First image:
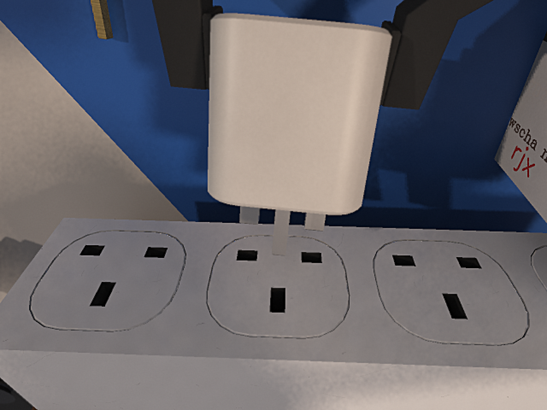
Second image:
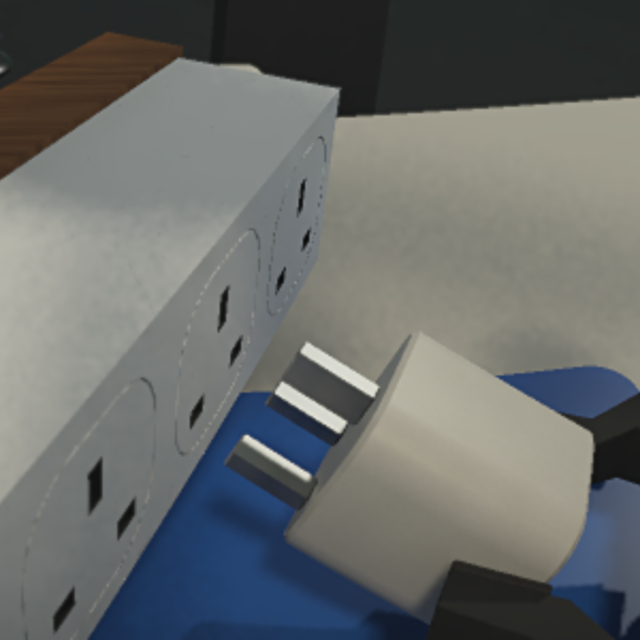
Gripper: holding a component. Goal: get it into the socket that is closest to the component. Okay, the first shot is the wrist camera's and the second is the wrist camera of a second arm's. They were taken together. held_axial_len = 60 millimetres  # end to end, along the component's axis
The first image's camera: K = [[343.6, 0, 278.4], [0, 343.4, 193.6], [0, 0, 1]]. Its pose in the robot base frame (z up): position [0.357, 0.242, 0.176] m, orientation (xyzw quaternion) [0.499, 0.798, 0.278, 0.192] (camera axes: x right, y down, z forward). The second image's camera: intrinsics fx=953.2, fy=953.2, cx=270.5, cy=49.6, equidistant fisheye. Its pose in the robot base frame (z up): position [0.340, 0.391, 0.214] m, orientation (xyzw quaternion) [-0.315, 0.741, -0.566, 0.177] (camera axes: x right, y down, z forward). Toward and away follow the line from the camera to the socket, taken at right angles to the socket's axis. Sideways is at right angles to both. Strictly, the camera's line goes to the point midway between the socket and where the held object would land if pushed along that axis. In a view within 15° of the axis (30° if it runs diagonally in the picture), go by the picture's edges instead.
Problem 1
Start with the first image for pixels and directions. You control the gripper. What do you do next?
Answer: Swing the component's rear end 4 deg left and 20 deg towards the camera, pivoting on its tip. Turn it 2 deg counterclockwise, as seen from its rear end. Shift the component 7 mm towards the camera. Then guide it straight in.
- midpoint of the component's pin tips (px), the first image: [280, 237]
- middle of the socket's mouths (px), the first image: [278, 279]
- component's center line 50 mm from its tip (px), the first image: [296, 70]
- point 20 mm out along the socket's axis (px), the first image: [279, 236]
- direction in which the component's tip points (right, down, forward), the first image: [-0.09, 0.94, 0.33]
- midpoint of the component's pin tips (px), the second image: [274, 386]
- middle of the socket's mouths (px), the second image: [220, 341]
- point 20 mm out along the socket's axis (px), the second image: [321, 367]
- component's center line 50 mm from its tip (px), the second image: [493, 517]
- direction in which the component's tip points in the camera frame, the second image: [-0.84, -0.51, 0.20]
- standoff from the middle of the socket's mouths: 12 mm
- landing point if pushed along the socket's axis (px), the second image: [217, 371]
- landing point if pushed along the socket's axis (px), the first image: [279, 261]
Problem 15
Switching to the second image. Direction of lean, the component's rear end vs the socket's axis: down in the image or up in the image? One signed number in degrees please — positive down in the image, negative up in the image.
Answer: 18
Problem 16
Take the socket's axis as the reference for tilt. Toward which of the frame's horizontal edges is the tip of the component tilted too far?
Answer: Toward the top edge
